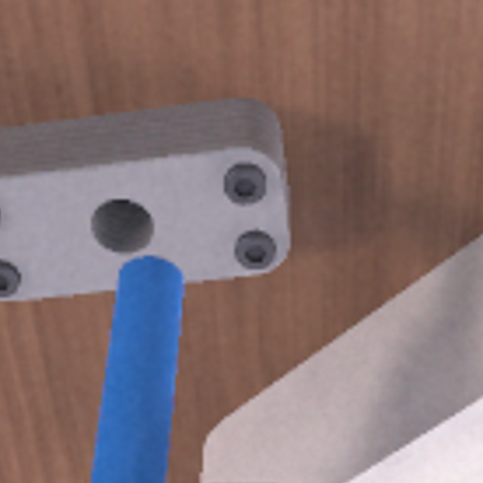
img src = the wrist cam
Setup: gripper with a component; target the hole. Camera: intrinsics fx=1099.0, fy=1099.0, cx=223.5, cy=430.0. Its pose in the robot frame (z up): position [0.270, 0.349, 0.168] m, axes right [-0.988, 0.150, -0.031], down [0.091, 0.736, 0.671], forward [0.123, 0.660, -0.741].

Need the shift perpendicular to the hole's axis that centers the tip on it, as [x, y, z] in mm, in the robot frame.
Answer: [7.6, 5.0, 0.0]
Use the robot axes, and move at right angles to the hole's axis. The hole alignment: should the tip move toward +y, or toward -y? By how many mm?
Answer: 5.0 mm +y
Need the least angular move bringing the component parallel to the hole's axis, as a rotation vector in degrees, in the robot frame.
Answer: [13, -3, 0]
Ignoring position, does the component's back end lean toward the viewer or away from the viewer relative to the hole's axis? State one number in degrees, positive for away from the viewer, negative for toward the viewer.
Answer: 14
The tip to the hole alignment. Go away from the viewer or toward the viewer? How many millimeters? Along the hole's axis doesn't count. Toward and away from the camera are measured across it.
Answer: 7.2 mm away
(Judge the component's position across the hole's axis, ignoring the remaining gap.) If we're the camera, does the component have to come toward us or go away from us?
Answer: away from us
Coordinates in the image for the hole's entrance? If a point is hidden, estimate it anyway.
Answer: (122, 226)
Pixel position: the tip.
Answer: (152, 272)
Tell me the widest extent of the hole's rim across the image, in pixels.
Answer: 64
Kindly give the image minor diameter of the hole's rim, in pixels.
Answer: 54
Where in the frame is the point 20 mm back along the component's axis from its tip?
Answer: (139, 387)
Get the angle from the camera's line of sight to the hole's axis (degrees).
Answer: 32
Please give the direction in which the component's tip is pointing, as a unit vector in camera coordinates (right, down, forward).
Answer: [0.05, -0.83, 0.56]
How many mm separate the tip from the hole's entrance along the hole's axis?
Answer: 21.7 mm
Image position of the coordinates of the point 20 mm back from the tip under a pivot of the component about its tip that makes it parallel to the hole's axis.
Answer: (139, 361)
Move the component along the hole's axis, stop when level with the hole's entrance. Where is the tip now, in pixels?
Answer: (163, 193)
